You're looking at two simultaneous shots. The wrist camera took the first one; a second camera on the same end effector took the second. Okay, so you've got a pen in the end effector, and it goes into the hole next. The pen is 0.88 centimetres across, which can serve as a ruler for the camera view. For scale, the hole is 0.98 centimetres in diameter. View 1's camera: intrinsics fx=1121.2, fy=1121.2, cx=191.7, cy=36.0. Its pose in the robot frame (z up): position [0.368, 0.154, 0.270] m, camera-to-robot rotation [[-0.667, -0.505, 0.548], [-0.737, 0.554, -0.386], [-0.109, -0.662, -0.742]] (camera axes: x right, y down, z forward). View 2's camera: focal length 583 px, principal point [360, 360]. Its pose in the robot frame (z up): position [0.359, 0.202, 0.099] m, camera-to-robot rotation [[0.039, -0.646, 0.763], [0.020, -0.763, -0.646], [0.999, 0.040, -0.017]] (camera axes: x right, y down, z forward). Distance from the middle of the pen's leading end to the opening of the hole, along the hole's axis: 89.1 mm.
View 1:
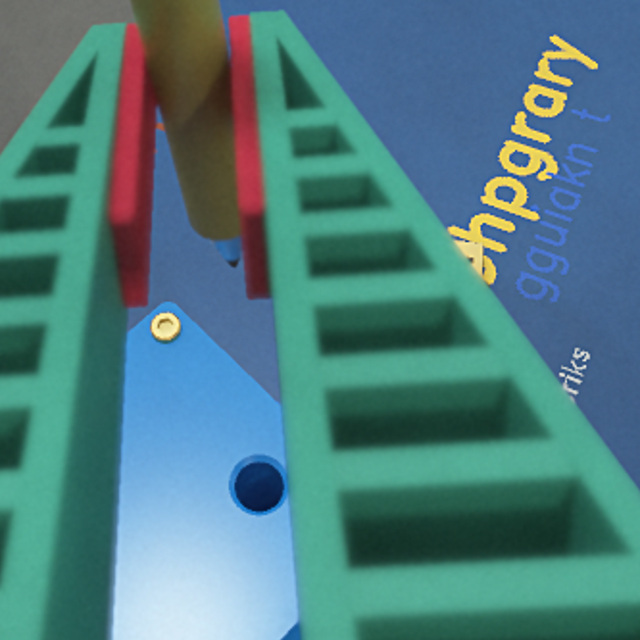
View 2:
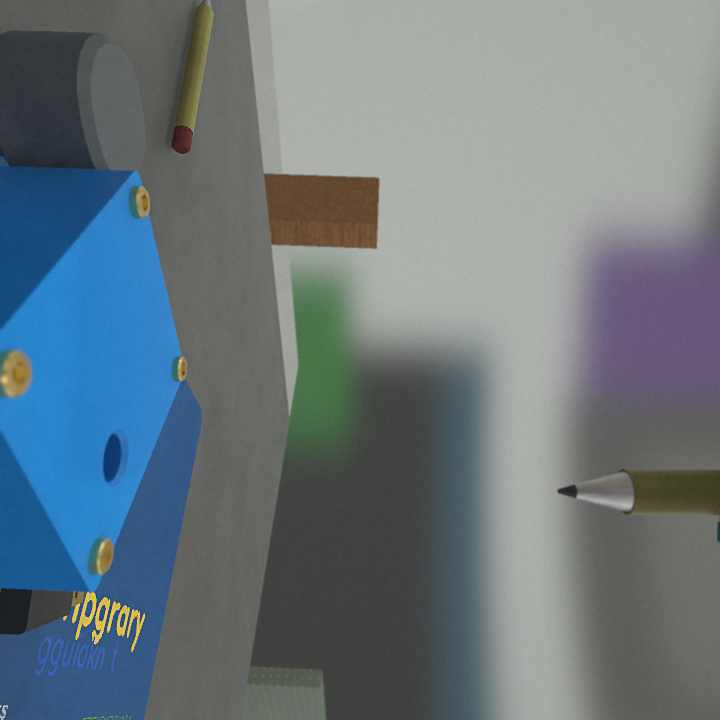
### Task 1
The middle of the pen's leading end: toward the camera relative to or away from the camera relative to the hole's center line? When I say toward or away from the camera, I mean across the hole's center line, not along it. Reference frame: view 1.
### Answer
Toward
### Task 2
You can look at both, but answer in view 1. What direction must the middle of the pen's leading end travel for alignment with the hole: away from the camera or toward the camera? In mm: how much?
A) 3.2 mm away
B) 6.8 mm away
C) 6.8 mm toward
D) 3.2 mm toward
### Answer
A
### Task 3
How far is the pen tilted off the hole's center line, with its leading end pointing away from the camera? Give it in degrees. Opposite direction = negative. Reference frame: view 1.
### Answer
-1
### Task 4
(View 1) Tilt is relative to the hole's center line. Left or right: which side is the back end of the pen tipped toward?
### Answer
Left
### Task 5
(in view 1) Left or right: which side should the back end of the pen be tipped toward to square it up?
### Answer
Right
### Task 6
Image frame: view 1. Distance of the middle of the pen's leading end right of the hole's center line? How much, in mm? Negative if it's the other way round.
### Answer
1.9
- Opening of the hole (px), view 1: [258, 484]
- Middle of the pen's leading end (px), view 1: [234, 264]
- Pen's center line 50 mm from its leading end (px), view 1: [177, 12]
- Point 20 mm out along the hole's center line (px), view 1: [251, 444]
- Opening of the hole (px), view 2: [116, 458]
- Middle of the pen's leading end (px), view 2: [558, 491]
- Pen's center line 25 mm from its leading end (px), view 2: [685, 491]
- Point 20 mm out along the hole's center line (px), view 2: [213, 462]
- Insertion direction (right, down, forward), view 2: [-1.00, -0.04, 0.02]
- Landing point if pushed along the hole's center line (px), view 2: [109, 471]
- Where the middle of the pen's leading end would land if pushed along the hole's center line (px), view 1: [271, 499]
